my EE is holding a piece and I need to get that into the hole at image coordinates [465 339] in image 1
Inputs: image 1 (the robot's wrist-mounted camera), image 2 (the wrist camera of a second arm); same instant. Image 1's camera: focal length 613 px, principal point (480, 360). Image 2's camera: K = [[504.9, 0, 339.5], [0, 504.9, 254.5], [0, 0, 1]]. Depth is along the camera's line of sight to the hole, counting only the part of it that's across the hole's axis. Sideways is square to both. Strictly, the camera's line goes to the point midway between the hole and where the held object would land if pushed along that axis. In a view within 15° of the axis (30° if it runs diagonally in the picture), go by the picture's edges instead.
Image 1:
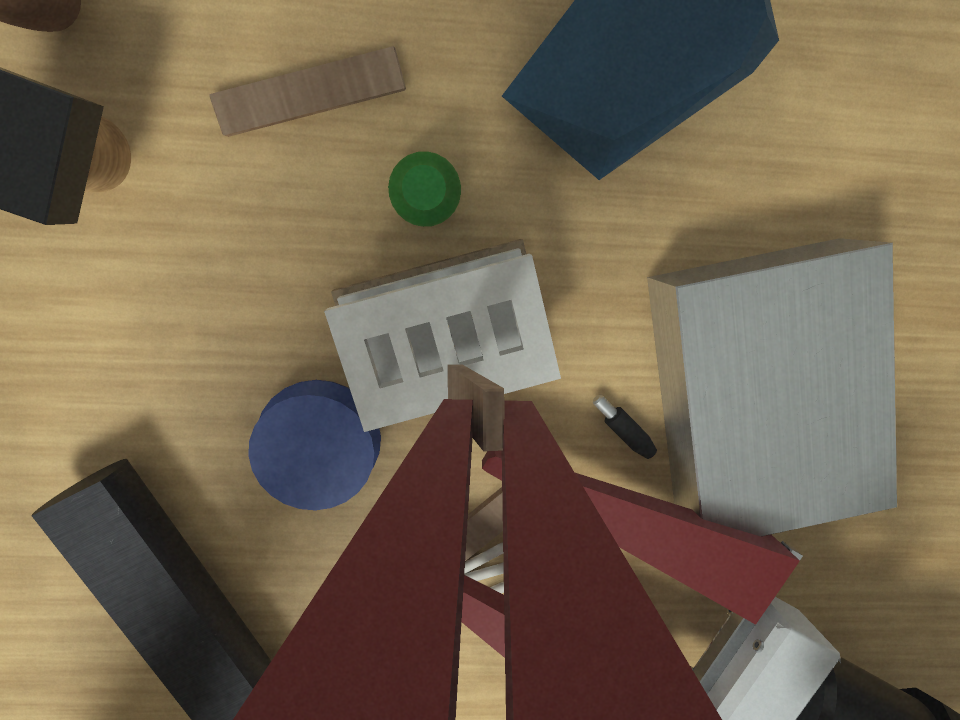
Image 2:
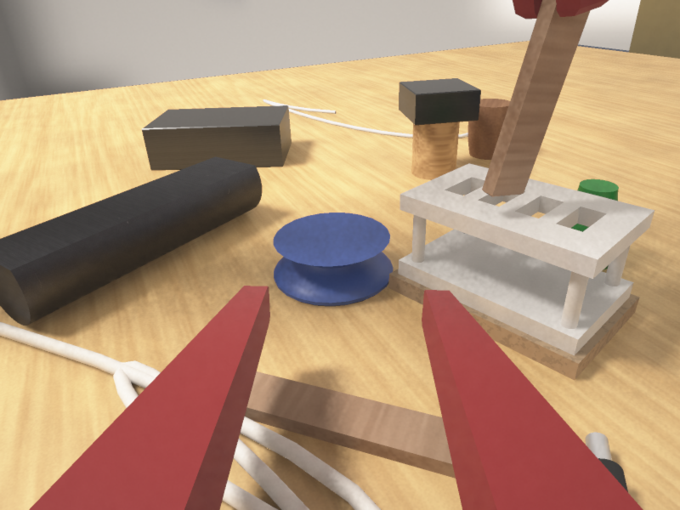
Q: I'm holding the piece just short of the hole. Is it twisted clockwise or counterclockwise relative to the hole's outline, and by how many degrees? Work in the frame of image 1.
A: Clockwise, 15 degrees.

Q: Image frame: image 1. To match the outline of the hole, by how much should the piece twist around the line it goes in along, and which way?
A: Anticlockwise, 15°.

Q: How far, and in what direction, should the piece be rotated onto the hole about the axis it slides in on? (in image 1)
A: 15 degrees counterclockwise

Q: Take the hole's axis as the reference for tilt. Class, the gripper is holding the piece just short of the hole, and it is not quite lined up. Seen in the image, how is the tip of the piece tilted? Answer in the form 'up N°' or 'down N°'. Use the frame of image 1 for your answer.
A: down 10°

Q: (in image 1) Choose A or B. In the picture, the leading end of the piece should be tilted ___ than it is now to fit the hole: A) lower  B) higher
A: B

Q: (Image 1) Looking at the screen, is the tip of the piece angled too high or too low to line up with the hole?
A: Too low

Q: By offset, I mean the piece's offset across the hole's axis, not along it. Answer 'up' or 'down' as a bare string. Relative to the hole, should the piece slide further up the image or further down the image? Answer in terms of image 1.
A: up

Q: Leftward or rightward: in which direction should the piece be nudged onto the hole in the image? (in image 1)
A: Rightward

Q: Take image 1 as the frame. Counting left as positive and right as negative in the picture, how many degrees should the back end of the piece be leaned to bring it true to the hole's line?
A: 6°

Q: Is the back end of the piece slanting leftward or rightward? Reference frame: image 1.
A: It slants rightward.
